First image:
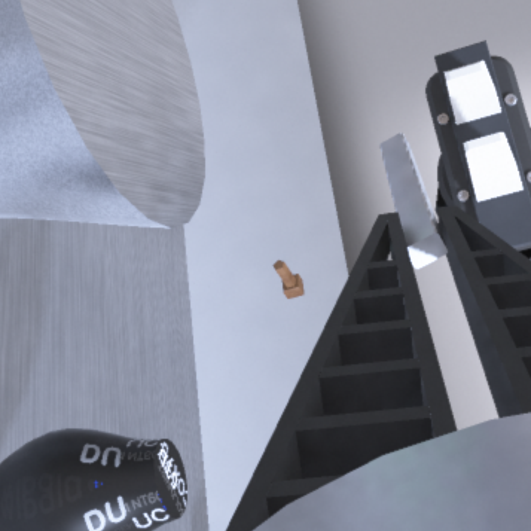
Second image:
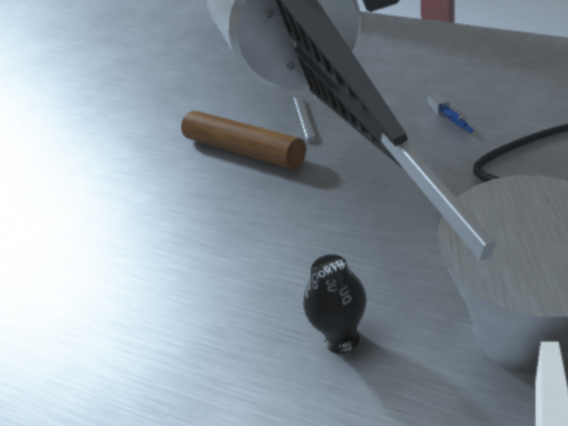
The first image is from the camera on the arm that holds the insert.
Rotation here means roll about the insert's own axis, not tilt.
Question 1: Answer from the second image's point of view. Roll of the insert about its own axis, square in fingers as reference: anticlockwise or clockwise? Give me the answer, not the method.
Clockwise
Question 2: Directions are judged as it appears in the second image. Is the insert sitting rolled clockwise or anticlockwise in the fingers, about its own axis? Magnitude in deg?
23° clockwise
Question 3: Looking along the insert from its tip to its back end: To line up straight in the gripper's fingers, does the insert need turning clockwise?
No
